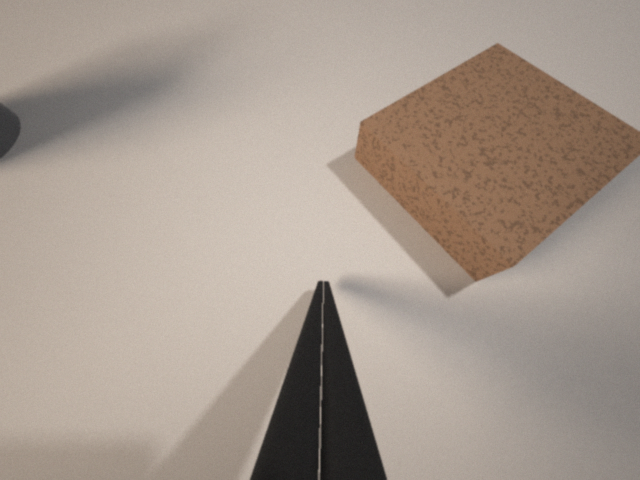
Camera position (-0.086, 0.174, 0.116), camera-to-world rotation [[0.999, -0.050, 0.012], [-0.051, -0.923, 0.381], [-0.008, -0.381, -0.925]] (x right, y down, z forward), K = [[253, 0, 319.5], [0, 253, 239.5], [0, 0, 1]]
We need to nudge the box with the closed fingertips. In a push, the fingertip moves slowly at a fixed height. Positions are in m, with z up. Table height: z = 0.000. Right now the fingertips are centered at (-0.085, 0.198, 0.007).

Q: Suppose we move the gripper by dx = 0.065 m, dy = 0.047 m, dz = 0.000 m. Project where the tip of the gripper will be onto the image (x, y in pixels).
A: (446, 185)

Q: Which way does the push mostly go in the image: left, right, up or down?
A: right

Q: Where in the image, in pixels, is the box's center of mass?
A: (487, 150)

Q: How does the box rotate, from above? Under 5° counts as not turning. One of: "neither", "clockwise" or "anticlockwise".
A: neither

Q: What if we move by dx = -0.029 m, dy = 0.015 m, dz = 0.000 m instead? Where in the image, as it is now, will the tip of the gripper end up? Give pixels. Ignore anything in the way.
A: (258, 254)
